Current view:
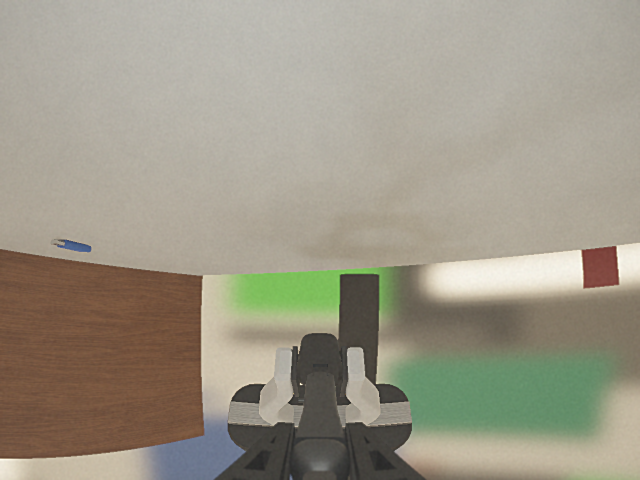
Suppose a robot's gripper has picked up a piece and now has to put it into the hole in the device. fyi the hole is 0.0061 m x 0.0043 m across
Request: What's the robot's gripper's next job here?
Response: It's lined up and straight, so push it straight in.
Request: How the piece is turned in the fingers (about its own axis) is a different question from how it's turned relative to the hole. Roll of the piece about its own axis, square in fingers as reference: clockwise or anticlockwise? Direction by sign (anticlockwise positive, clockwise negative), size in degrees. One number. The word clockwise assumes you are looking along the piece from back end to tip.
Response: 0
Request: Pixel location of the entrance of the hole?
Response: [320, 368]
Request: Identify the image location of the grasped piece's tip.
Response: [320, 371]
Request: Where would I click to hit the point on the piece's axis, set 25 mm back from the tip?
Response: [320, 401]
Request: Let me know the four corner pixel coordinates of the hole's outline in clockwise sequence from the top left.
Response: [312, 364], [327, 364], [327, 373], [312, 373]
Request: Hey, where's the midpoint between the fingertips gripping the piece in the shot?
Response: [320, 430]
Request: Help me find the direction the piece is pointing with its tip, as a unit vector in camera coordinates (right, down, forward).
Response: [0.00, 0.00, 1.00]
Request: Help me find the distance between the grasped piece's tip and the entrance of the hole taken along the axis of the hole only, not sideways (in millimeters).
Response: 2.4
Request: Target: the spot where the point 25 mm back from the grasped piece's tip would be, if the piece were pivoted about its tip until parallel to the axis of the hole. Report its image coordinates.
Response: [320, 401]
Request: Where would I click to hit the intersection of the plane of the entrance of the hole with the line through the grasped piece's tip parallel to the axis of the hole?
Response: [320, 368]
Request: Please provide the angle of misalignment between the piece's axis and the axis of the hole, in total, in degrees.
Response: 0
